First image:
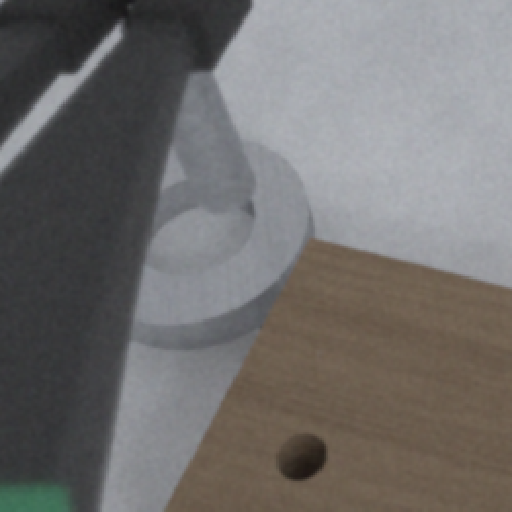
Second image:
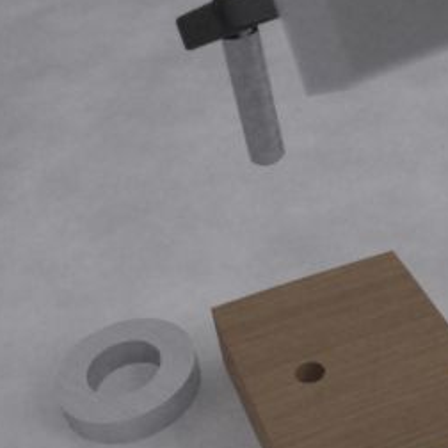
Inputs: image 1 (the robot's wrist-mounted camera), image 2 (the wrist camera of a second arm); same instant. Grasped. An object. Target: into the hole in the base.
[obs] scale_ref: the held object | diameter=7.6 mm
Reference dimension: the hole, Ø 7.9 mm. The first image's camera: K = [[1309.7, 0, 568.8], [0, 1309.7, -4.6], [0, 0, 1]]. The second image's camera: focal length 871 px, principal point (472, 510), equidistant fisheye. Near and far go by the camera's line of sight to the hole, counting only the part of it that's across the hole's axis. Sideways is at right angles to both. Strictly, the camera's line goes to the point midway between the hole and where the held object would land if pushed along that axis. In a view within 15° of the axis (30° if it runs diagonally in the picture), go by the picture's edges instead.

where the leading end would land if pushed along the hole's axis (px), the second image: (299, 363)
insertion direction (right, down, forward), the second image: [-0.02, 0.60, 0.80]
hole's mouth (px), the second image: (309, 372)
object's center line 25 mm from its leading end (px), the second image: (244, 55)
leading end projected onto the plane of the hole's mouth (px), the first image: (306, 430)
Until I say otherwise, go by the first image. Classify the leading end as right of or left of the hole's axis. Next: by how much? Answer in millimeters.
right, 2.0 mm
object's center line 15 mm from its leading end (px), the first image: (193, 113)
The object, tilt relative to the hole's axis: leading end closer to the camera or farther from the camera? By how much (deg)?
closer, 3°
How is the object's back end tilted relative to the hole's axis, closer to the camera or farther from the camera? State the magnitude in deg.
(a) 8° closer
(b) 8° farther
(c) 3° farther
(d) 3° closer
c
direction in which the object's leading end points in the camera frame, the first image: [0.09, 0.73, 0.68]
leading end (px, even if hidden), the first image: (228, 193)
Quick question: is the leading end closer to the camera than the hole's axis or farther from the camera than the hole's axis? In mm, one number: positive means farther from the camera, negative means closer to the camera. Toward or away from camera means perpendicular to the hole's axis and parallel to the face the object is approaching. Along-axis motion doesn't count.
4.0
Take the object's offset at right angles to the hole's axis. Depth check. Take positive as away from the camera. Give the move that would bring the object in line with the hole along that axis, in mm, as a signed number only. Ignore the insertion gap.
-4.0
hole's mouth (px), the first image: (301, 457)
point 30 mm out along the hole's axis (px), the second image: (295, 280)
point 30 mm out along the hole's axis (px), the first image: (266, 356)
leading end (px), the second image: (268, 158)
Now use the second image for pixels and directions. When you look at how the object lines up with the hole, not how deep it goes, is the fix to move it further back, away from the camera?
No
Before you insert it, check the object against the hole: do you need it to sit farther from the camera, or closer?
Closer
